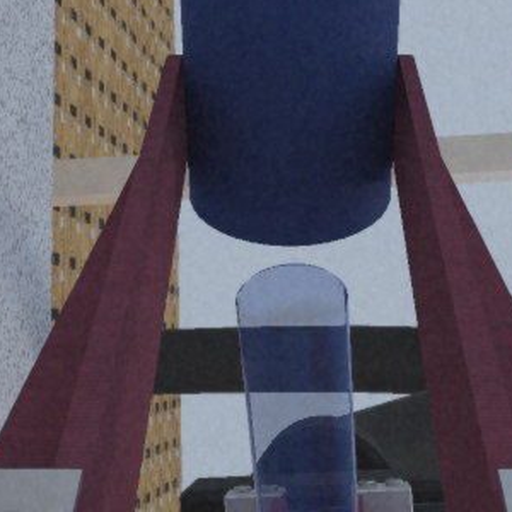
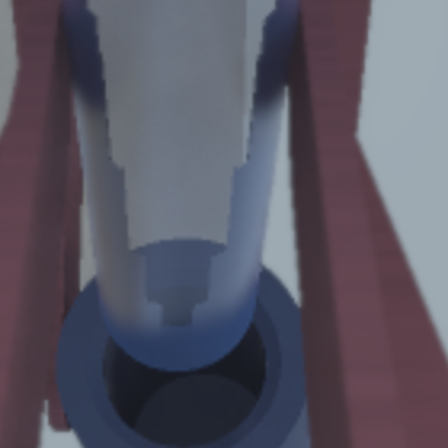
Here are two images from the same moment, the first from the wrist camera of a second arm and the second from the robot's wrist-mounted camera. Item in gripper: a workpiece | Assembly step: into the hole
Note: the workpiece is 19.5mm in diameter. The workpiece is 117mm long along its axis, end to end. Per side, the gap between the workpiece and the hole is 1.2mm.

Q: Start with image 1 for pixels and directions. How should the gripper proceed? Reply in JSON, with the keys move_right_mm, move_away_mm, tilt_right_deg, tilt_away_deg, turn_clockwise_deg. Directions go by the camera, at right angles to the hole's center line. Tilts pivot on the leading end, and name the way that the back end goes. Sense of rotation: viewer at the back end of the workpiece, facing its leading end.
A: {"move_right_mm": -0.2, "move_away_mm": 3.9, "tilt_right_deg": -4, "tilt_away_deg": 0, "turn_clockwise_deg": 0}
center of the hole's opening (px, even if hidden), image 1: (290, 190)
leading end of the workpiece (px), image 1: (291, 292)
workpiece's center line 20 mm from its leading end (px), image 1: (298, 383)
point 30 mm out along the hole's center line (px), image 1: (290, 334)
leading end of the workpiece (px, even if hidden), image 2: (177, 295)
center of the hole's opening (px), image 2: (183, 361)
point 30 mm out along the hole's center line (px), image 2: (169, 300)
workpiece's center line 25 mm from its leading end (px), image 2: (178, 236)
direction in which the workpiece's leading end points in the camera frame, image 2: [-0.02, 0.40, 0.91]
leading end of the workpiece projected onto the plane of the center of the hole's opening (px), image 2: (185, 332)
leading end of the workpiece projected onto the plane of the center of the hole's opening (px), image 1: (291, 202)
